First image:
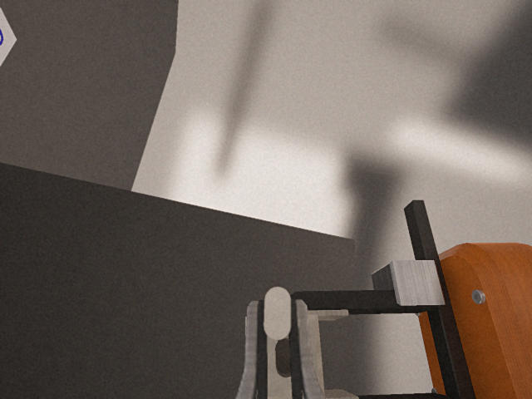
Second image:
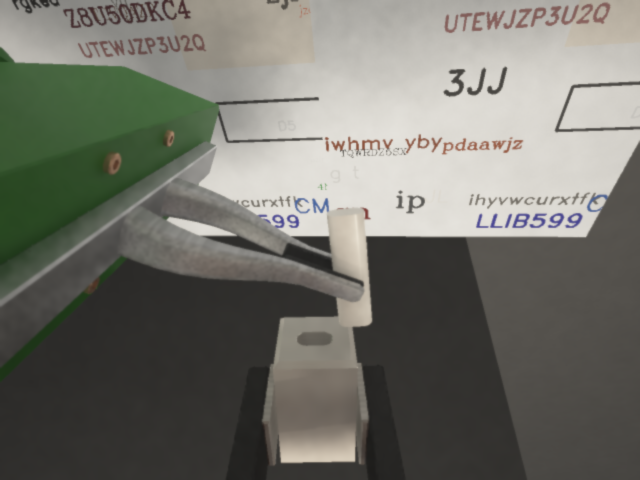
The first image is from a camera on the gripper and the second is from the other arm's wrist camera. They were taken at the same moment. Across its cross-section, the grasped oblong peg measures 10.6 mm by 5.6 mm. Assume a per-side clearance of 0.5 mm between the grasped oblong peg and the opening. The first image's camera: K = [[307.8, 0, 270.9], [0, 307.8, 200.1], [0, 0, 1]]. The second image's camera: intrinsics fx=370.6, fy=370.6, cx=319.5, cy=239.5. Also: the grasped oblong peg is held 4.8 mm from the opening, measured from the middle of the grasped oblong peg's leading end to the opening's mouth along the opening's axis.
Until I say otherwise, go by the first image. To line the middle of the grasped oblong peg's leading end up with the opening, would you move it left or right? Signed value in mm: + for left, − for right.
-2.7

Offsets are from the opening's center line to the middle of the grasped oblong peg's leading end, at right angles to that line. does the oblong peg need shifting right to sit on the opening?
yes

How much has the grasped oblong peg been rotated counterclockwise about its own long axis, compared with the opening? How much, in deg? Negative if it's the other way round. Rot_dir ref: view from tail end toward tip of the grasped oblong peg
-3

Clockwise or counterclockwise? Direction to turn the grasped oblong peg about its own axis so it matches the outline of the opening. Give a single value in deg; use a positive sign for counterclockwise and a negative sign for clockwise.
3

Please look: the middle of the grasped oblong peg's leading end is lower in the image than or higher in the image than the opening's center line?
Higher

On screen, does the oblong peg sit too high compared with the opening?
Yes

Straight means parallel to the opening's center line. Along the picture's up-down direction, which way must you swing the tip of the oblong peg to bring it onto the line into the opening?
Downward

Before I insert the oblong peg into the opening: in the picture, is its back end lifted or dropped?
Dropped

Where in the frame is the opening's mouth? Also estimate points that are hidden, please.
x=285, y=357

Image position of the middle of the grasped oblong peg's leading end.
x=276, y=312

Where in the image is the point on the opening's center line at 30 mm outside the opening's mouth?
x=288, y=360

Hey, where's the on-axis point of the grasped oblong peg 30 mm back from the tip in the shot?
x=277, y=312

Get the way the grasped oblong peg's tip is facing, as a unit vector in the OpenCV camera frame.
[0.01, 0.34, 0.94]

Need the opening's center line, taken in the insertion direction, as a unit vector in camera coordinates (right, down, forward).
[0.02, 0.43, 0.90]

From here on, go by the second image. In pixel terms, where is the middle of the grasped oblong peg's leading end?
x=355, y=321

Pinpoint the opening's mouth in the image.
x=314, y=338

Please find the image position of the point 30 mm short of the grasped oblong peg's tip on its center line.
x=347, y=237

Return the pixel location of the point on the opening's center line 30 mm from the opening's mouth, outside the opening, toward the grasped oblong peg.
x=312, y=255

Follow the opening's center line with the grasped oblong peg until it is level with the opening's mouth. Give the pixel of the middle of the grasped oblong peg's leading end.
x=355, y=333

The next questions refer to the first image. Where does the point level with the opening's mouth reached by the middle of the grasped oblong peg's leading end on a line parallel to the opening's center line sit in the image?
x=277, y=313

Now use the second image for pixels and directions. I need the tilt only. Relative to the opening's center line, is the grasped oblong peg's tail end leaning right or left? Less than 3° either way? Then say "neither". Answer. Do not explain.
Left
